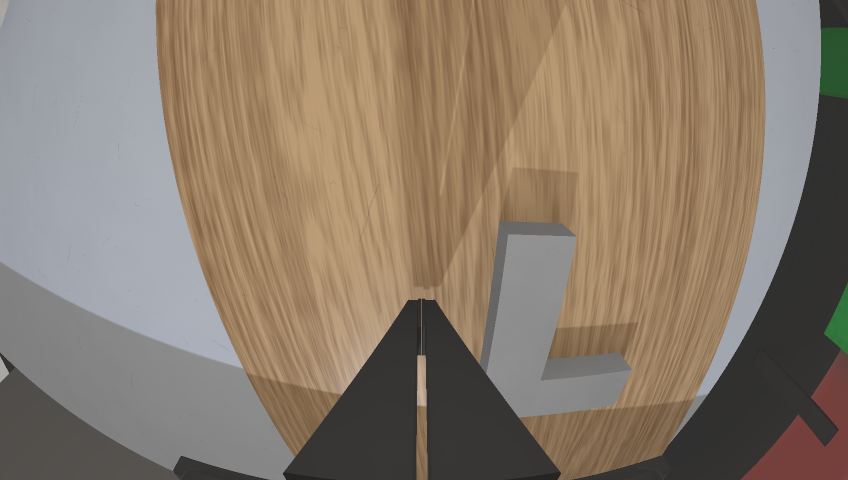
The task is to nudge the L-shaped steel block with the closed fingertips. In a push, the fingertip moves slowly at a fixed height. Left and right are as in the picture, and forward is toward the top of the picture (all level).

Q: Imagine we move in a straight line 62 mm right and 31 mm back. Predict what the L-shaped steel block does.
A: It slides along with almost no turn.

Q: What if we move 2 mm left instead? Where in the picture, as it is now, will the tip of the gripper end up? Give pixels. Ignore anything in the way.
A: (416, 312)

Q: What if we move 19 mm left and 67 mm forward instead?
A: (366, 144)
